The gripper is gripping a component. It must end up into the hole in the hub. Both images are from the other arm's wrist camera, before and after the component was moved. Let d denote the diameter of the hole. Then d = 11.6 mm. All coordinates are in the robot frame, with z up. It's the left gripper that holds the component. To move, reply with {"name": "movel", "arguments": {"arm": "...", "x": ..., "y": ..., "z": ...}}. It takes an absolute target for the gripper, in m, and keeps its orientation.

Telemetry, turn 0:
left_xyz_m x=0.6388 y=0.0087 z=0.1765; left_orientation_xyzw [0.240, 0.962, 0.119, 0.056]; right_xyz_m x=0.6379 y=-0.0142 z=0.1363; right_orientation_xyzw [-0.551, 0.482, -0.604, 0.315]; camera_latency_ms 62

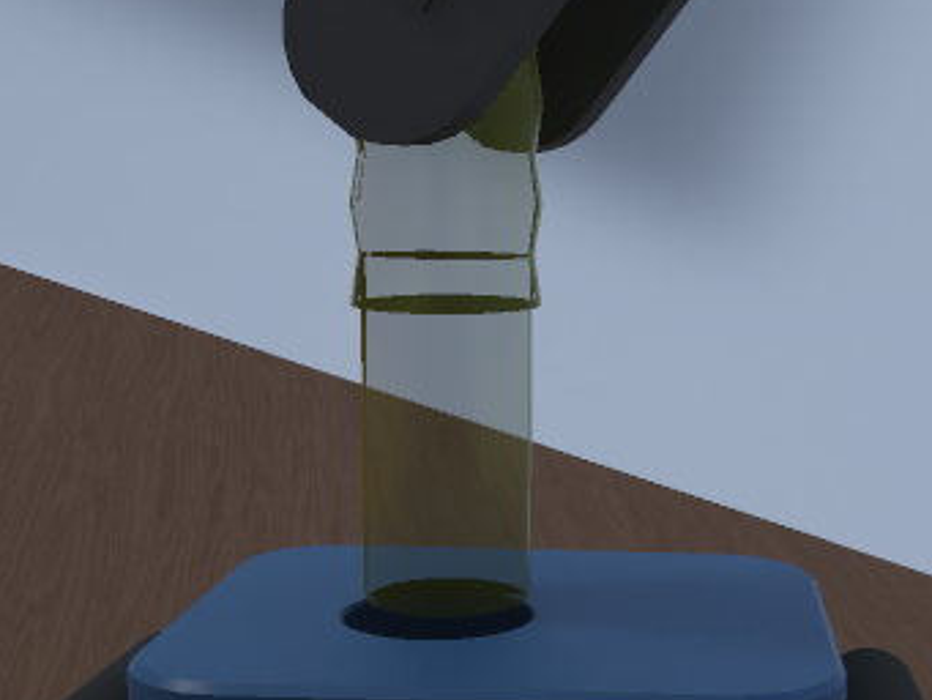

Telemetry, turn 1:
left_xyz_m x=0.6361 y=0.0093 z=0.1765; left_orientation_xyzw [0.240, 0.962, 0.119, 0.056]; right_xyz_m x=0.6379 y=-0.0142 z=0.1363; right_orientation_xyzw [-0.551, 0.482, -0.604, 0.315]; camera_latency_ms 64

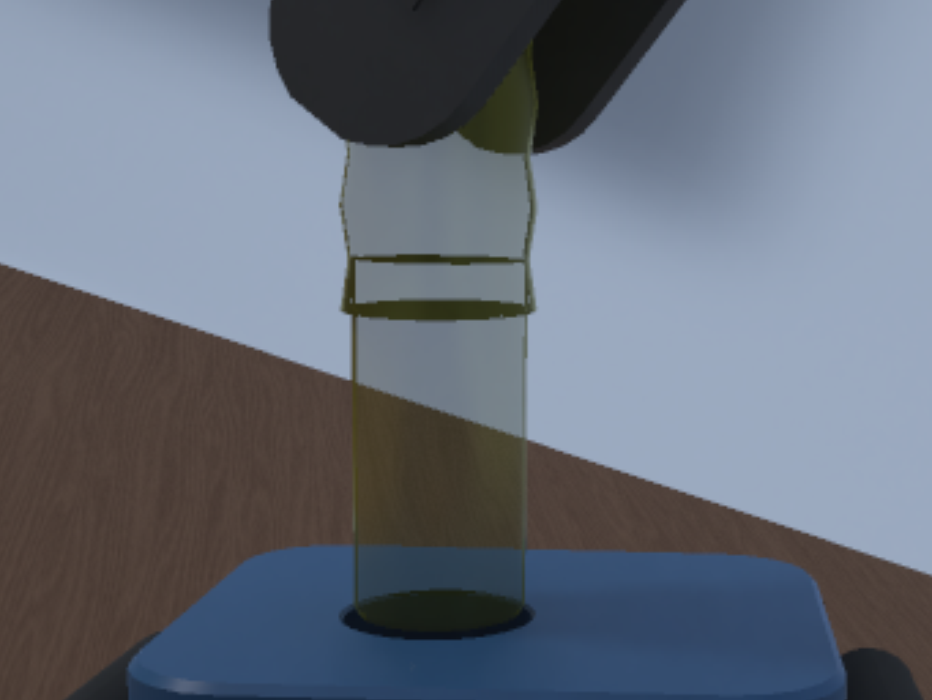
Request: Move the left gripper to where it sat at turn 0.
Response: {"name": "movel", "arguments": {"arm": "left", "x": 0.6388, "y": 0.0087, "z": 0.1765}}
